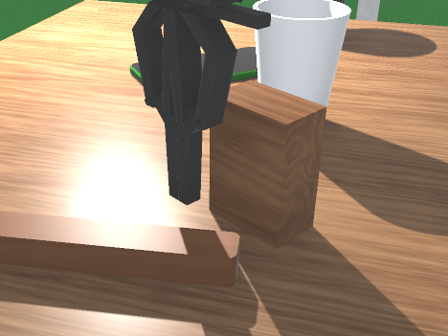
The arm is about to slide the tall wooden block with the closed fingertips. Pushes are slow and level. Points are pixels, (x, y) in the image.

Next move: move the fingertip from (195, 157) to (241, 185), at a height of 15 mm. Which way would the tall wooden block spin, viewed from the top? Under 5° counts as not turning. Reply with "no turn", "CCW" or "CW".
no turn
